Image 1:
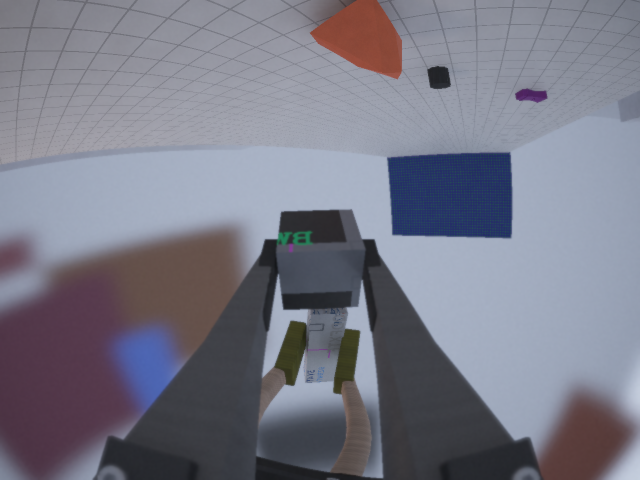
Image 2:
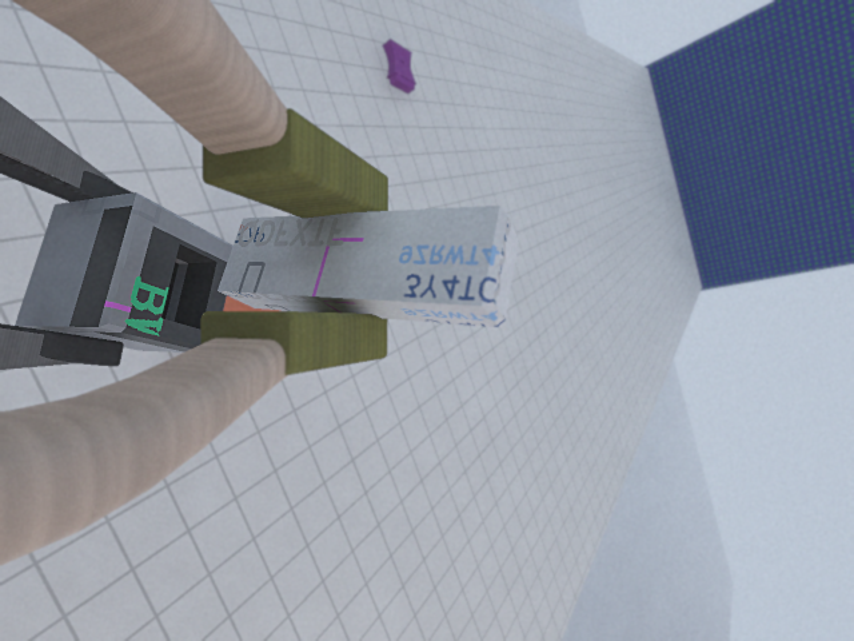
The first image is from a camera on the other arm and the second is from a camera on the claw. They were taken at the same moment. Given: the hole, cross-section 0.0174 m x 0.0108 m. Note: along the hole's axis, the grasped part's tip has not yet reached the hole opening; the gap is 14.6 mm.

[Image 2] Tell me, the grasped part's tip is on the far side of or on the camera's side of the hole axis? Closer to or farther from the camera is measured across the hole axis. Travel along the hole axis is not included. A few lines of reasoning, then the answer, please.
Image 2: tip at (245, 264), hole at (191, 288)
Image 1: tip at (328, 304), hole at (316, 281)
Let g be the gap along the axis, d the offset away from image 2's camera, and s the offset downward in image 2
s ≈ -4.9 mm
In image 2 it looks 11.0 mm out along the axis: 0.65 g + 0.76 d + 0.03 s = 11.0
In image 1 it looks 10.5 mm out along the axis: 0.74 g - 0.63 d - 0.22 s = 10.5
Solving: g = 14.6 mm, d = 2.2 mm
Final answer: far side

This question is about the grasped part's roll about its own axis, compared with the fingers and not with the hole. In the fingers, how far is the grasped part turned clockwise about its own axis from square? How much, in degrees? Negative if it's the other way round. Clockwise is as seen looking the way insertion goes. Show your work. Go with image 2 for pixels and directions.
Across its tip, its midline runs from (234, 294) to (255, 234)
Square in the fingers, that would run from (243, 297) to (246, 231)
So it's rolled about 19° clockwise
Final answer: 19

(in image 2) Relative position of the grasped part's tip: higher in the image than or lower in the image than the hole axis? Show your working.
Tip at (245, 264), hole at (191, 288)
Gap along the axis ≈ 14.6 mm
Pushed straight in, it lands at (196, 266)
Its miss has a component of 21.1 px up in the image
Scale that way ≈ 4.3 px/mm
Offset = 21.1 / 4.3 = 4.9 mm
Final answer: higher

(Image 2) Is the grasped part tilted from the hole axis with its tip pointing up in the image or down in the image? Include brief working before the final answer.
Tip at (245, 264)
50 mm back along its center line: (449, 267)
If it were straight, that would be at (459, 253)
The difference has a component of 14.5 px down in the image
At about 5.67 px/mm, that's 14.5 / 5.67 = 2.6 mm
Its tail end leans asin(2.6 / 50) = 3° that way, so its tip points up in the image
Final answer: up

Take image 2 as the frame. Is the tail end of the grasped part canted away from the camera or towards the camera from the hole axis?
towards

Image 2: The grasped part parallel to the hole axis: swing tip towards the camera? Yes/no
yes
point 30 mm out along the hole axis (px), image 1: (316, 326)
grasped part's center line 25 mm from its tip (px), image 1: (323, 339)
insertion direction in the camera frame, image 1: [-0.01, -0.82, -0.57]
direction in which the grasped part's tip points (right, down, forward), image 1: [0.07, -0.86, -0.50]
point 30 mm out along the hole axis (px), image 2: (297, 285)
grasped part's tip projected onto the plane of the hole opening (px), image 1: (329, 280)
